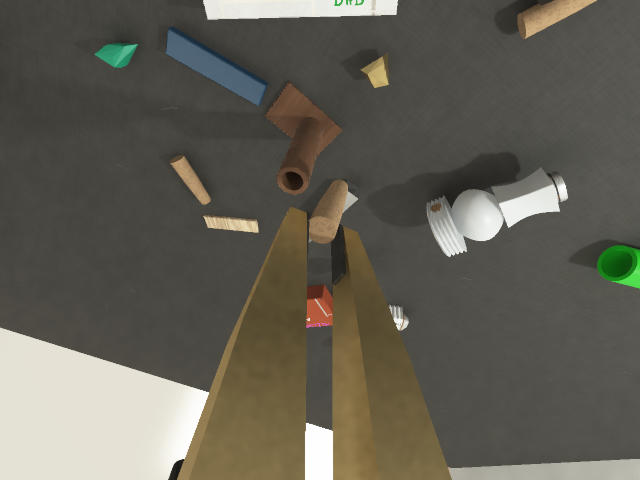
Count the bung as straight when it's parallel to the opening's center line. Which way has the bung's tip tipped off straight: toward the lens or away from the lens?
Away from the lens, by 11.3°.

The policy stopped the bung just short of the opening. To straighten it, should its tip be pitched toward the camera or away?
Its tip should be pitched toward the camera.

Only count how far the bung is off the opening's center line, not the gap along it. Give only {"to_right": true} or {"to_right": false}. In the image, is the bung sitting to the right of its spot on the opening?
{"to_right": true}

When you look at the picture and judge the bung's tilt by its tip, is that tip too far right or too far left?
The tip is too far right.

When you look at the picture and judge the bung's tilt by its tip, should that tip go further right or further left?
The tip should go further left.

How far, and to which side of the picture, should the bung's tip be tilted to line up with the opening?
7.8° to the left

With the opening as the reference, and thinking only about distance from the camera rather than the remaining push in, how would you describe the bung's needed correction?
Further from the camera
